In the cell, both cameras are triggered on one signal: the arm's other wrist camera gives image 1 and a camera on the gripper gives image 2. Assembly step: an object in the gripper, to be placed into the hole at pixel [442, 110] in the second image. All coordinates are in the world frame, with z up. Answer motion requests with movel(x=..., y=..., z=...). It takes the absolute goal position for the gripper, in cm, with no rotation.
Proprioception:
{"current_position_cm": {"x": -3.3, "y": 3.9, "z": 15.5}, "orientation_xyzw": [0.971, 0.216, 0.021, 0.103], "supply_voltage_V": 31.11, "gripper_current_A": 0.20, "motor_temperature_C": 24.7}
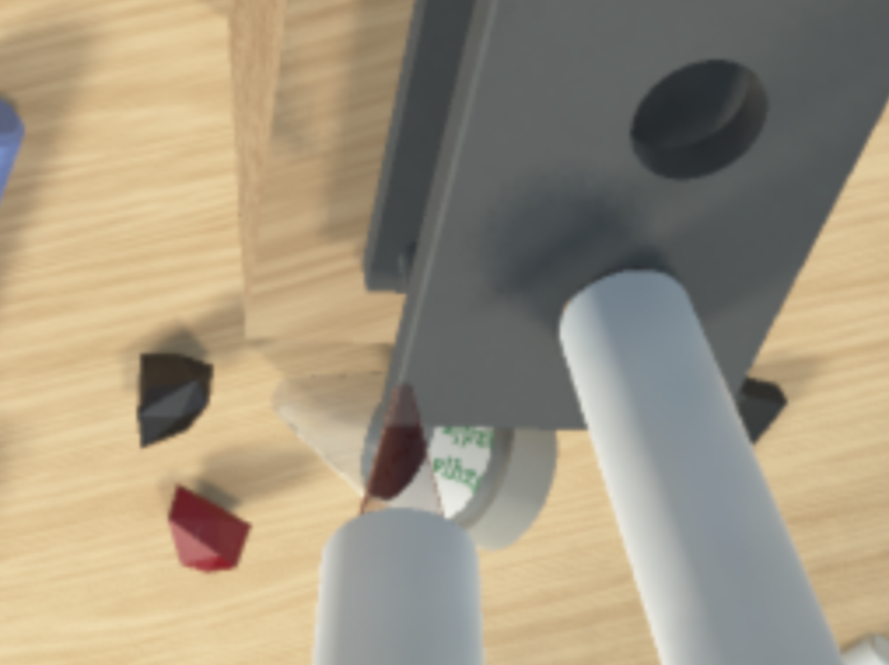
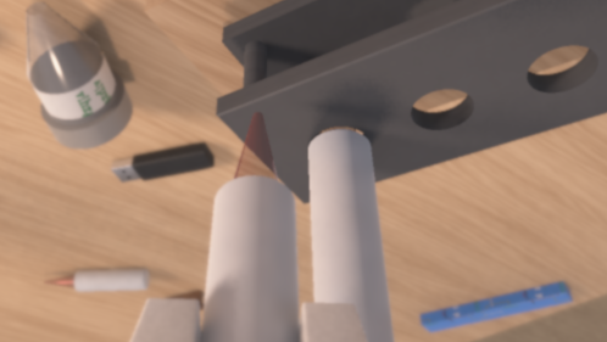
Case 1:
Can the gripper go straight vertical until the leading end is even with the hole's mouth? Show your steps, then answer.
Now at {"x": -3.3, "y": 3.9, "z": 15.5}
Move by {"x": 0.0, "y": 0.0, "z": -0.5}
x: -3.3 + 0.0 = -3.3
y: 3.9 + 0.0 = 3.9
z: 15.5 - 0.5 = 15.0
Answer: movel(x=-3.3, y=3.9, z=15.0)
